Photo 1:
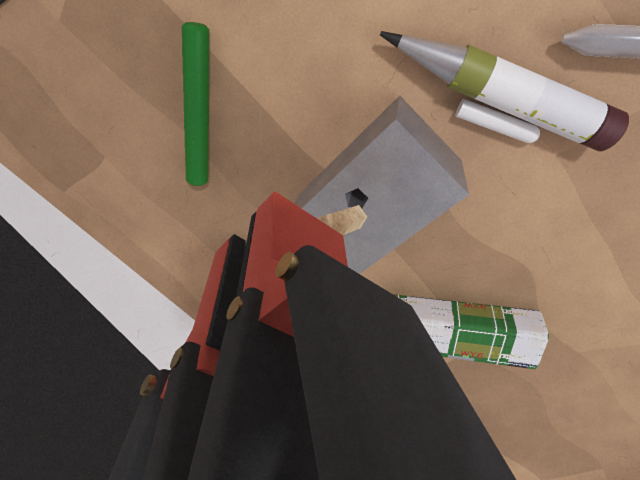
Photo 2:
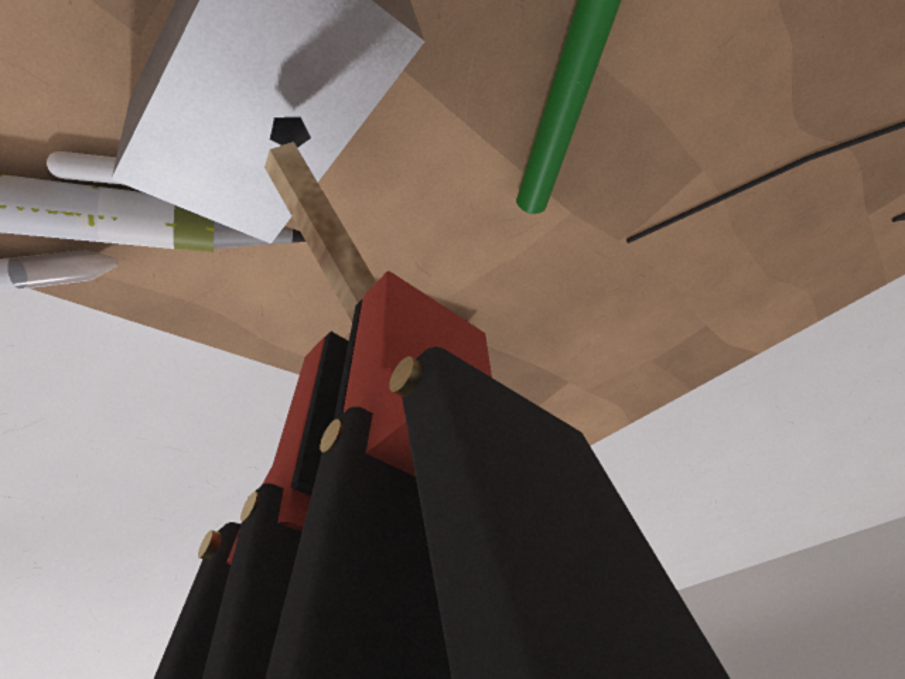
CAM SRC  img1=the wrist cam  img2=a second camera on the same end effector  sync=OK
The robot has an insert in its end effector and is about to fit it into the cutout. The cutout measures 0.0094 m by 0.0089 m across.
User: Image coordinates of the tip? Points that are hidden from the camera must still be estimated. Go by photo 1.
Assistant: x=356, y=216
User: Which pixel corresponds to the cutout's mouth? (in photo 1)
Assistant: x=356, y=199
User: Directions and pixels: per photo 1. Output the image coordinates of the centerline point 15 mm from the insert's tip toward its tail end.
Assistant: x=337, y=223
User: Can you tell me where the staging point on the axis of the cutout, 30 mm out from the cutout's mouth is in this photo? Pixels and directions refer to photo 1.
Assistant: x=344, y=240
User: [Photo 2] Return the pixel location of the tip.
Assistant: x=282, y=157
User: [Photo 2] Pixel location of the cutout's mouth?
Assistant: x=289, y=132
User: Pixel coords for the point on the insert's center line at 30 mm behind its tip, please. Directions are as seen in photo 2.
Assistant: x=347, y=268
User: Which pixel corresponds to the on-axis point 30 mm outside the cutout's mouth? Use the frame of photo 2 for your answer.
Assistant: x=295, y=221
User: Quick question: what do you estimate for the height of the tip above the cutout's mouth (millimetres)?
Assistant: 11 mm
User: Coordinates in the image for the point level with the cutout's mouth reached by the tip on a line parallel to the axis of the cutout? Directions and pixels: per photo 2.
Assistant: x=281, y=127
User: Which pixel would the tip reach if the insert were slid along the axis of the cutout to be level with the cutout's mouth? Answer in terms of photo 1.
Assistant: x=359, y=203
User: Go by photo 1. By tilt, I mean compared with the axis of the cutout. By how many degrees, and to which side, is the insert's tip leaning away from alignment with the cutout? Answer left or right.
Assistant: 22 degrees, right
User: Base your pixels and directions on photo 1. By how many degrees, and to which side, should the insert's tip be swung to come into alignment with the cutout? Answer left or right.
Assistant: 22 degrees, left
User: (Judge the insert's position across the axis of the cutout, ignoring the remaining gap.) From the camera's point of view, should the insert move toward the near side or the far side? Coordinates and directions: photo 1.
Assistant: Toward the near side.
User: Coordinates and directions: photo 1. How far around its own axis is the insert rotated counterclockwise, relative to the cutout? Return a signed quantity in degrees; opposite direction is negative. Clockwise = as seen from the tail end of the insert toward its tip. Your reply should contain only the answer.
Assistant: 0
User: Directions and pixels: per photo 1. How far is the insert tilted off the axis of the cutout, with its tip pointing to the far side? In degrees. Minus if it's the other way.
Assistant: 14
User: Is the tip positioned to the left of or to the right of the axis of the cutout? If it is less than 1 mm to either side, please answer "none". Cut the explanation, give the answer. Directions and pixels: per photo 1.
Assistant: right
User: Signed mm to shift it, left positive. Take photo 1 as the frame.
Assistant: 2 mm
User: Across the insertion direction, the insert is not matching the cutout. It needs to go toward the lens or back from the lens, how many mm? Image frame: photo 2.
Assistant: Back from the lens, 1 mm.
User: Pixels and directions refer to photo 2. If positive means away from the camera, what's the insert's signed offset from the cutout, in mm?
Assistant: -1 mm
